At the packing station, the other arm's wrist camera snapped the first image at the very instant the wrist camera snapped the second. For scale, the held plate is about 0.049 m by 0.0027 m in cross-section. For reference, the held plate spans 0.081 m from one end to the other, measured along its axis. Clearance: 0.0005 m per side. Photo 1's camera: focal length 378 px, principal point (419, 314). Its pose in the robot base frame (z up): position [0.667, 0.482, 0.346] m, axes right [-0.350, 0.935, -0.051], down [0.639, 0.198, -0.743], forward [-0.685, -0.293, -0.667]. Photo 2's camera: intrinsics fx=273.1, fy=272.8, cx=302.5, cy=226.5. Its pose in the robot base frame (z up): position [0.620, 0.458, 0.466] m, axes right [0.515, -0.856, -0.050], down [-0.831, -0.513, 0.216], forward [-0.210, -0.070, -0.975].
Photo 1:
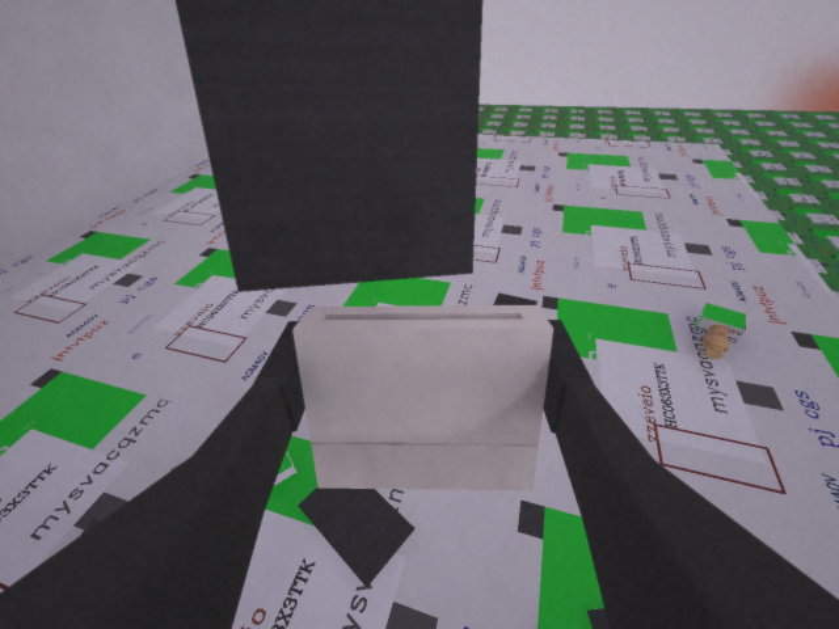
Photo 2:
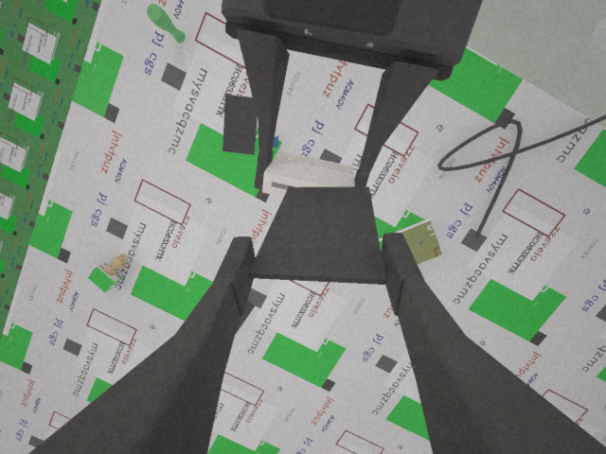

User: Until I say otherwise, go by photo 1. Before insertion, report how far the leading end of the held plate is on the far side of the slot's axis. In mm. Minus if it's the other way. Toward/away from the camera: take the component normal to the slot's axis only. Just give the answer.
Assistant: -10

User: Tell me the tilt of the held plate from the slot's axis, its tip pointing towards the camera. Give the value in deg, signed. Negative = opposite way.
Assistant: -0.2

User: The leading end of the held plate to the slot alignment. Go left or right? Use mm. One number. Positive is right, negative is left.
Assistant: 14

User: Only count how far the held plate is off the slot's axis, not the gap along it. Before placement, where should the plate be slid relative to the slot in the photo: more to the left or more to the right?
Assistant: It should be slid more to the right.

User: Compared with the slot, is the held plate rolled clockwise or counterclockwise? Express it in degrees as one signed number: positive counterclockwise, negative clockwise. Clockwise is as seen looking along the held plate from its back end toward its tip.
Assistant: 13.4
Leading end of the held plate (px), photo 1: (361, 280)
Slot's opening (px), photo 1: (422, 316)
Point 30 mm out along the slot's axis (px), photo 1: (420, 192)
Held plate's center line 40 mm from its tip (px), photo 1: (343, 59)
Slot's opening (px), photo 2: (307, 192)
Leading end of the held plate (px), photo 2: (327, 188)
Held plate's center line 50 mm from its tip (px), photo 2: (321, 232)
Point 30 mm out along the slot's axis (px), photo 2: (301, 213)
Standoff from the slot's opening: 13 mm
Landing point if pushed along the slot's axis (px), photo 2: (329, 180)
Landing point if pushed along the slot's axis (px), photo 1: (366, 335)

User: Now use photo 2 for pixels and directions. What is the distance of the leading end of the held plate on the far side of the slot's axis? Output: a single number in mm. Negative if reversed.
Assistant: -11

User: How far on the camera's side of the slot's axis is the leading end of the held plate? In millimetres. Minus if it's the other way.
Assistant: 11
